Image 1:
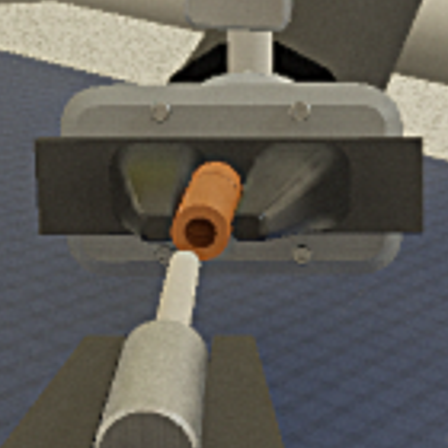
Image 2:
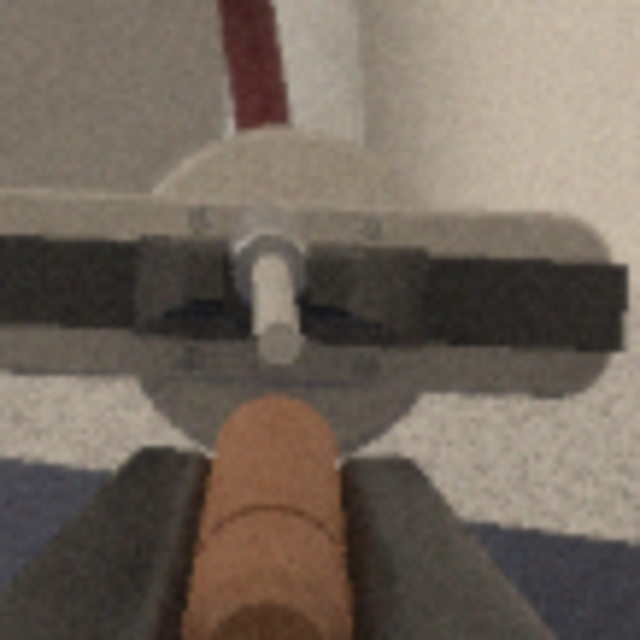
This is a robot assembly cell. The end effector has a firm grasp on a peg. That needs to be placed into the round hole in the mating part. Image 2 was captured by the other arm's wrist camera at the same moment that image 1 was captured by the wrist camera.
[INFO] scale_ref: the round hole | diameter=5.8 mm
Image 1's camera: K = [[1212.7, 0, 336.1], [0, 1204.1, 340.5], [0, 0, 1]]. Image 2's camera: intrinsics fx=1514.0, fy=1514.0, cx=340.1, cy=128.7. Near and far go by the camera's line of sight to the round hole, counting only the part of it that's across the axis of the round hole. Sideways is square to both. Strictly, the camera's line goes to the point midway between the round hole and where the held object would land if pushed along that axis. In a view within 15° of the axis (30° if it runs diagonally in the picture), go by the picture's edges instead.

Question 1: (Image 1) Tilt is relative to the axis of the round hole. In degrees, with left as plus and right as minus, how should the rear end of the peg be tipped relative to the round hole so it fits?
+2°
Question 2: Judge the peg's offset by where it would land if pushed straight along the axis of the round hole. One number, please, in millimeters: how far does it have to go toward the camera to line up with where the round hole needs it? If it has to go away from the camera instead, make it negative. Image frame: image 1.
-2 mm
